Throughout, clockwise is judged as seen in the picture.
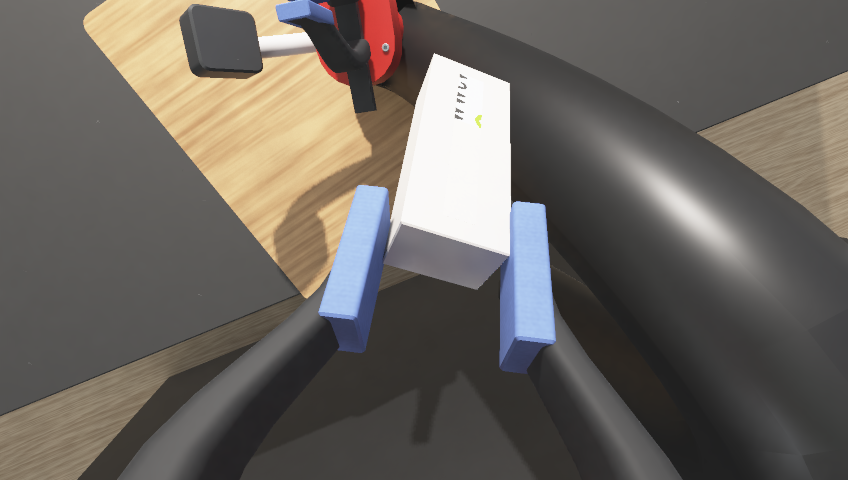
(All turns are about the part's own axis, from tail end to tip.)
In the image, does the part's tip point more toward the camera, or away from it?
away
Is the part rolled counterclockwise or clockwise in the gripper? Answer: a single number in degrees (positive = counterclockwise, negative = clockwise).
-17
